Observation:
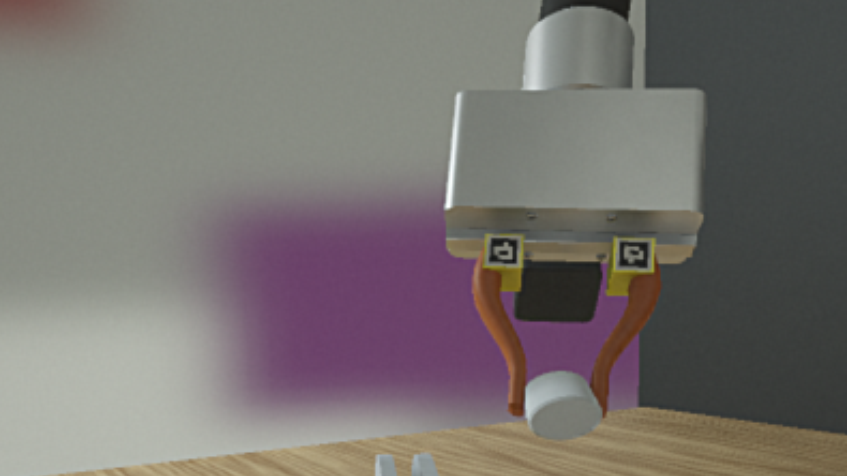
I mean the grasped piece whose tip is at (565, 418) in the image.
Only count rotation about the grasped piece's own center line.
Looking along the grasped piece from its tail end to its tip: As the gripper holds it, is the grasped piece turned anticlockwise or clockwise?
clockwise
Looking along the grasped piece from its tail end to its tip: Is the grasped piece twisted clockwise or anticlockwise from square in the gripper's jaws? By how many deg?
clockwise, 12 degrees
